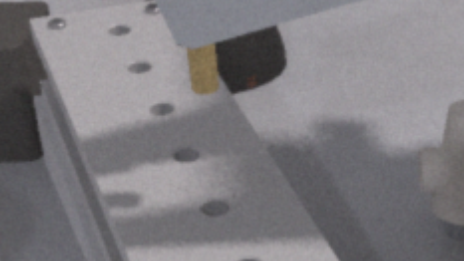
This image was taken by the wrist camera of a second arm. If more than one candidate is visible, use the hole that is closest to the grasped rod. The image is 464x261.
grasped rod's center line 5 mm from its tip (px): (202, 62)

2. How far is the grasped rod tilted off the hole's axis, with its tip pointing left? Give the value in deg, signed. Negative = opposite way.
-3
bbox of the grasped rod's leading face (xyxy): [191, 79, 219, 94]

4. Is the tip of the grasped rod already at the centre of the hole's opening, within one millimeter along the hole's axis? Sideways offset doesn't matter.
no
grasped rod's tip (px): (205, 87)
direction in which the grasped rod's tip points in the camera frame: [0.01, 0.76, 0.65]
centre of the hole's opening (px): (215, 206)
